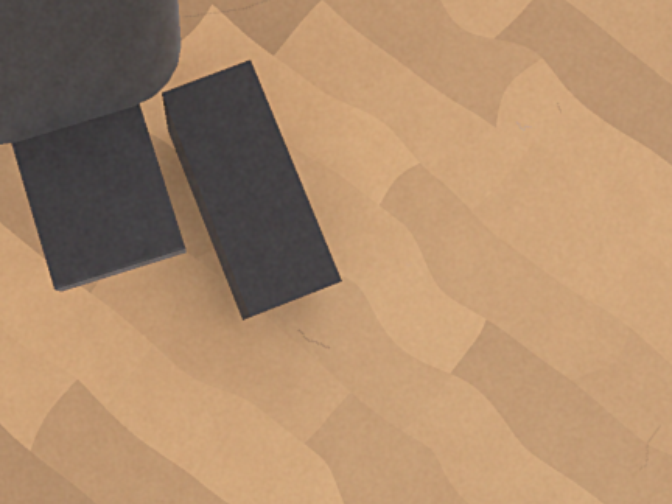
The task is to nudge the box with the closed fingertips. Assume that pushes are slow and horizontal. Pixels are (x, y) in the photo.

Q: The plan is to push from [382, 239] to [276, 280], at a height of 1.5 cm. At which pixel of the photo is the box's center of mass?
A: [246, 198]

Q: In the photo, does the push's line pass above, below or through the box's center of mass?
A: Below it

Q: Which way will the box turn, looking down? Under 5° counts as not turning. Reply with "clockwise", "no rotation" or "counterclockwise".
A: clockwise
